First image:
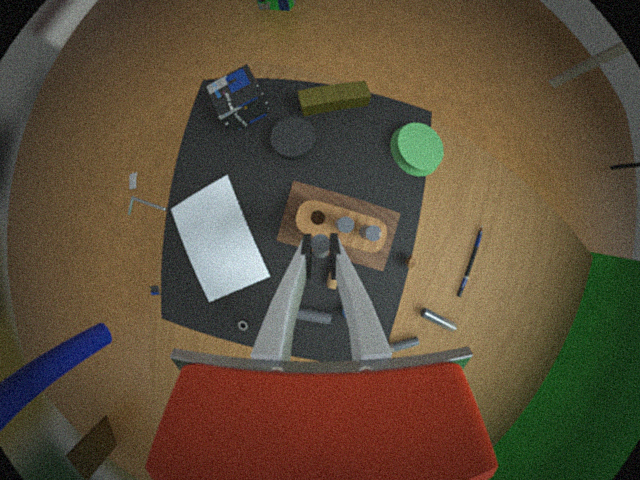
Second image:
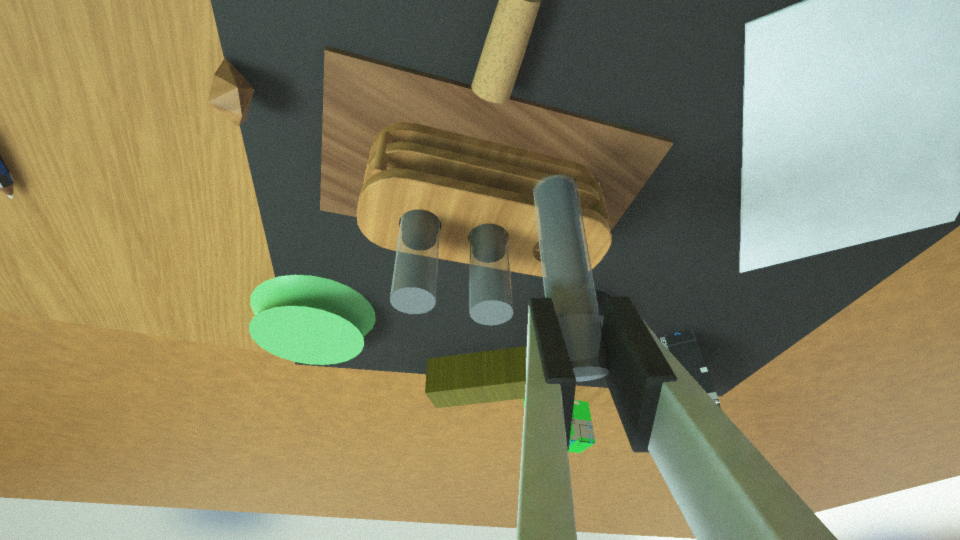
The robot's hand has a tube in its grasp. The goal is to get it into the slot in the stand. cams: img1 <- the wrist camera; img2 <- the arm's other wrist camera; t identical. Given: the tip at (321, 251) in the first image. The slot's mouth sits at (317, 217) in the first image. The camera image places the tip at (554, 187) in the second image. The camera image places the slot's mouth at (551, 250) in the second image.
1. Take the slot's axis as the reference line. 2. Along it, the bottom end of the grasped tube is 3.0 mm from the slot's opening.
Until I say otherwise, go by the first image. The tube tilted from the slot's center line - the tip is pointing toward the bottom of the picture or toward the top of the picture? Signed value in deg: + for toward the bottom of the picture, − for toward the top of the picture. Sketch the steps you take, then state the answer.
Tip at (321, 251)
50 mm back along its center line: (320, 245)
If it were straight, that would be at (321, 257)
The difference has a component of 11.8 px toward the top of the picture
At about 1.17 px/mm, that's 11.8 / 1.17 = 10.1 mm
Its rear end leans asin(10.1 / 50) = 12° that way, so its tip points toward the bottom of the picture
So: 12

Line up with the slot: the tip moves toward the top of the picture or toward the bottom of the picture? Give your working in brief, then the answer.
Tip at (321, 251), slot at (317, 217)
Gap along the axis ≈ 3.0 mm
Pushed straight in, it lands at (321, 250)
Its miss has a component of 33.1 px toward the bottom of the picture
Scale that way ≈ 0.93 px/mm
Offset = 33.1 / 0.93 = 35.6 mm
So: Up

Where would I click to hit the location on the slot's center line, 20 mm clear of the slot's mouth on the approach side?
(317, 216)

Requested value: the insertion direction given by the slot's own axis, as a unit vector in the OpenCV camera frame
[0.01, -0.12, 0.99]

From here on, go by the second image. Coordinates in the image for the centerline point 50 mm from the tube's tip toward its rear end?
(573, 322)

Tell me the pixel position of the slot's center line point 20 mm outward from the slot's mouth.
(558, 288)

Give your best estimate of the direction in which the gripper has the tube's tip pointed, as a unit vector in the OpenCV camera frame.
[-0.03, -0.88, 0.48]

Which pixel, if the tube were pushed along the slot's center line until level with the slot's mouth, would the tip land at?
(553, 181)

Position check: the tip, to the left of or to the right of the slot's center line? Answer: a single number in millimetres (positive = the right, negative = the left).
5.1

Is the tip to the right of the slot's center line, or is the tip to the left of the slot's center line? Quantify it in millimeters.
Right, 5.1 mm
